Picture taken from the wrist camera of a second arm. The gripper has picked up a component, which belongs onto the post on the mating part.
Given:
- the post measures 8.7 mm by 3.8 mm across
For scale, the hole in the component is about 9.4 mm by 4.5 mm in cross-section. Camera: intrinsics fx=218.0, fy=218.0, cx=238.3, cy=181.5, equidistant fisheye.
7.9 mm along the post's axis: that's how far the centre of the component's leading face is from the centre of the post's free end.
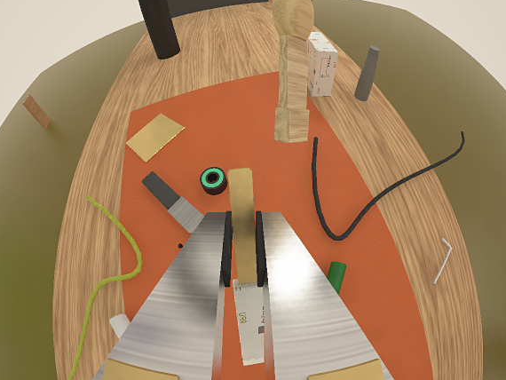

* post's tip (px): [239, 168]
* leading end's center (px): [291, 140]
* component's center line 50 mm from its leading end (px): [293, 29]
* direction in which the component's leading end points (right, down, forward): [-0.01, 0.95, 0.32]
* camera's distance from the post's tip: 8.1 cm
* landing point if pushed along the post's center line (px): [291, 158]
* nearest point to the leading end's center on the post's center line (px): [237, 146]
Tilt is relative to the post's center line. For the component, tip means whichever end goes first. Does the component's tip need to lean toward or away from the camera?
It needs to lean toward the camera.
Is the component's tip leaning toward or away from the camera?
It's leaning away from the camera.
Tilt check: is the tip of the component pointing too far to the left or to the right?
left
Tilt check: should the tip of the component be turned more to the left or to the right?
right
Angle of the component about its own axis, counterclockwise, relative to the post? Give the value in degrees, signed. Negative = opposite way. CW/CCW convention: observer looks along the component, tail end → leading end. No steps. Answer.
+29
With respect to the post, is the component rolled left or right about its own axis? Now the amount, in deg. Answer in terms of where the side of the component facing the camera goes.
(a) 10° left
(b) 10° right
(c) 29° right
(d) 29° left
c
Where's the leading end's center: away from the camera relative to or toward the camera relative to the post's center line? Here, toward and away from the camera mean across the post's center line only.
away
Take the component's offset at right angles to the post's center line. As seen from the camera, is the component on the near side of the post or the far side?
far
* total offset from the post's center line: 27.3 mm
